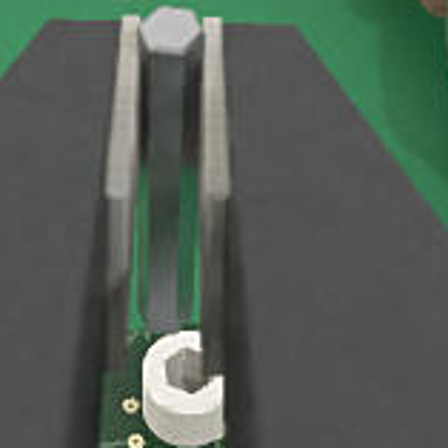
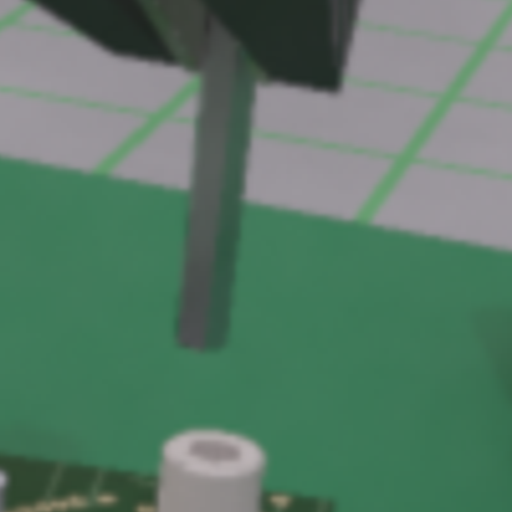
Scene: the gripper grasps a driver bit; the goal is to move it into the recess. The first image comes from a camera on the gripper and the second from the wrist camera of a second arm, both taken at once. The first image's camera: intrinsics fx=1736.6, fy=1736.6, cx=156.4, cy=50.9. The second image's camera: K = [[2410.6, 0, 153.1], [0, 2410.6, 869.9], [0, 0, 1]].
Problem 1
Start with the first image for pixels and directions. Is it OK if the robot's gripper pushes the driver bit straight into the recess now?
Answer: No. Roll the driver bit 13° clockwise, as seen from its back end. Shift the driver bit 2.8 mm right. Then guide it straight in.
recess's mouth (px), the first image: x=189, y=370
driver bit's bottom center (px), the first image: x=165, y=314
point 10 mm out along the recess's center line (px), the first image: x=191, y=322
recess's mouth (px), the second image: x=214, y=451
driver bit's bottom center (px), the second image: x=200, y=343
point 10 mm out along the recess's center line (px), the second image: x=225, y=357
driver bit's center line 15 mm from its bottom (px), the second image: x=216, y=194
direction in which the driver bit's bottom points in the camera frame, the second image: [-0.09, 0.83, 0.54]
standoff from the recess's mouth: 10.9 mm
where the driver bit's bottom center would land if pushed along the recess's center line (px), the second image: x=189, y=444
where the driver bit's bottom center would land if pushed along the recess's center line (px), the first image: x=163, y=366
